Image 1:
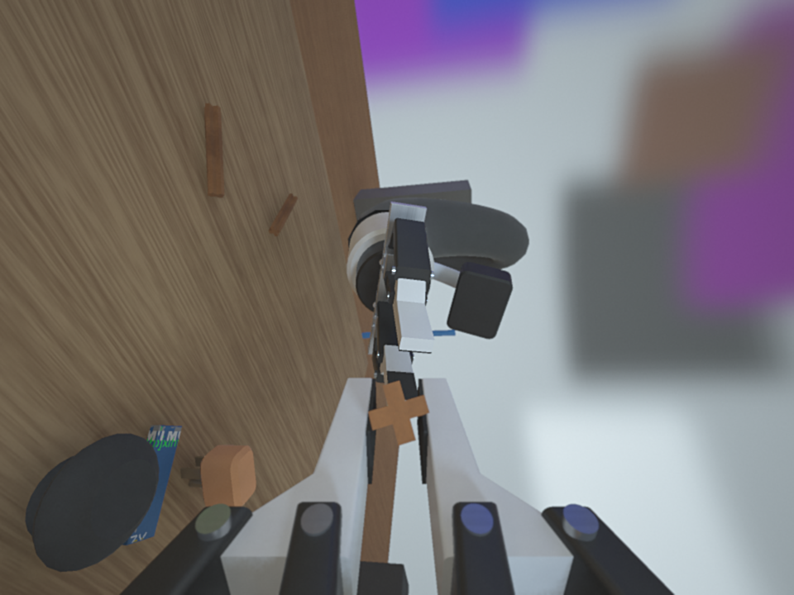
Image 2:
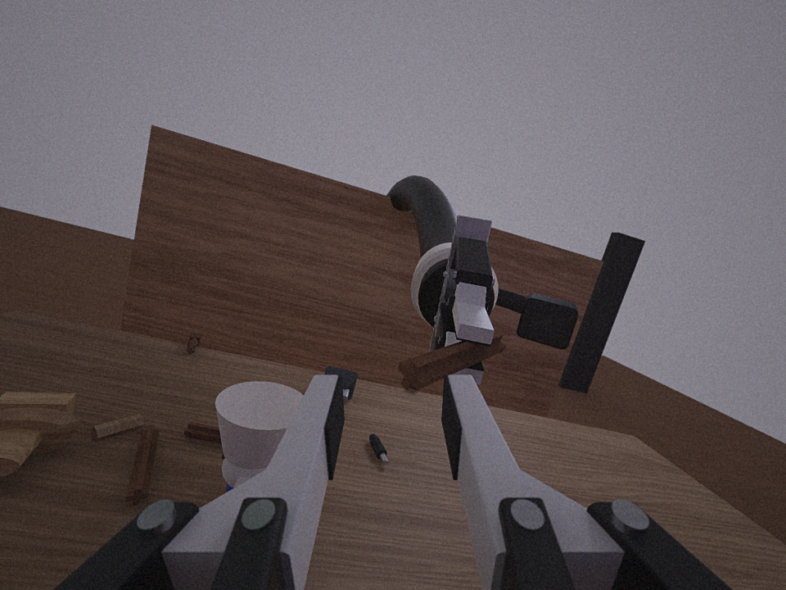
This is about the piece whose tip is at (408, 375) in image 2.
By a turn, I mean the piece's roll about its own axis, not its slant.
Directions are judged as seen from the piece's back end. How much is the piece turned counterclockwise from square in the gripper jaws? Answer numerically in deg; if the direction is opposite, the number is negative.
16

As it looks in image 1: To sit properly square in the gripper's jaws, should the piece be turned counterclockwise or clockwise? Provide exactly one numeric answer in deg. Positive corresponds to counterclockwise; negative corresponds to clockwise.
-16

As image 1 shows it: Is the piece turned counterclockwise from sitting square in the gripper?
Yes
